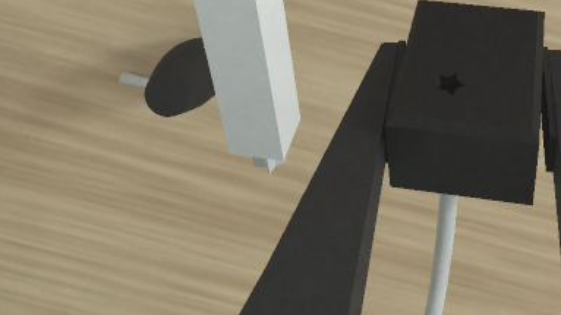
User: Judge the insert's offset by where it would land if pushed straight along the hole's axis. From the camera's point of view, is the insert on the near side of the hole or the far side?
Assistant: The near side.
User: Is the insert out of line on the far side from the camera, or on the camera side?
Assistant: On the camera side, 10 mm.
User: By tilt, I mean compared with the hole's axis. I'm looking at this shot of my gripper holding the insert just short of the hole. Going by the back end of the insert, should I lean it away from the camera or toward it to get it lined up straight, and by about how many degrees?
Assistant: Toward the camera, 2°
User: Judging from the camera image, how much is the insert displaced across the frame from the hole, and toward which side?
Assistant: 26 mm toward the left
